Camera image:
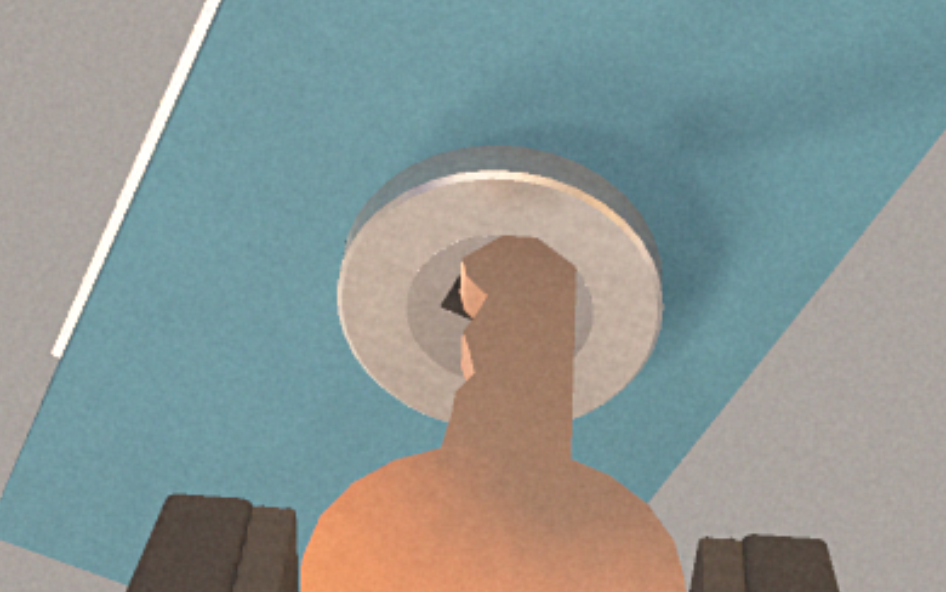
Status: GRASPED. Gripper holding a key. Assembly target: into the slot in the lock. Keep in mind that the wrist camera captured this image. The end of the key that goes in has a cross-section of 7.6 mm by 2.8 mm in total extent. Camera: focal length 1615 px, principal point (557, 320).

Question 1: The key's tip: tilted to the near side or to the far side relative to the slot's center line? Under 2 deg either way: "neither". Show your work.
If it were straight, the key would be seen about 35° from end-on
It's seen about 36° from end-on
Its rear end leans 36 - 35 = 1° to the far side, so its tip points to the near side
So: neither
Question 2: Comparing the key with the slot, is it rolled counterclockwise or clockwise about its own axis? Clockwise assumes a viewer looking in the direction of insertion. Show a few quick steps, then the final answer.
Across its tip, its midline runs from (502, 251) to (536, 254)
Matched to the slot, that would run from (504, 246) to (534, 259)
So it's rolled about 24° counterclockwise
So: Counterclockwise
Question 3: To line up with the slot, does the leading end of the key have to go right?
No
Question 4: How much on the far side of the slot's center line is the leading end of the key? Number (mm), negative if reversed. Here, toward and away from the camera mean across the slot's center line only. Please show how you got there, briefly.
Tip at (519, 253), slot at (499, 312)
Gap along the axis ≈ 4.1 mm
Pushed straight in, it lands at (521, 219)
Its miss has a component of 94.8 px to the near side
Scale that way ≈ 11.43 px/mm
Offset = 94.8 / 11.43 = 8.3 mm
So: -8.3
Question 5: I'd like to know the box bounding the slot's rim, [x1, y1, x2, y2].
[439, 274, 559, 349]
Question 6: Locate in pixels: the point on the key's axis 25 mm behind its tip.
(499, 516)
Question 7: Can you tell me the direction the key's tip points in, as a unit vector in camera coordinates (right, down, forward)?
[0.03, -0.61, 0.79]
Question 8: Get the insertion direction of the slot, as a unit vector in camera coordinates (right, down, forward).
[0.02, -0.61, 0.79]
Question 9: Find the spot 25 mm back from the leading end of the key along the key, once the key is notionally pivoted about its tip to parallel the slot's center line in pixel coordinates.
(500, 513)
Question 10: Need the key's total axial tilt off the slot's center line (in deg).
0 deg
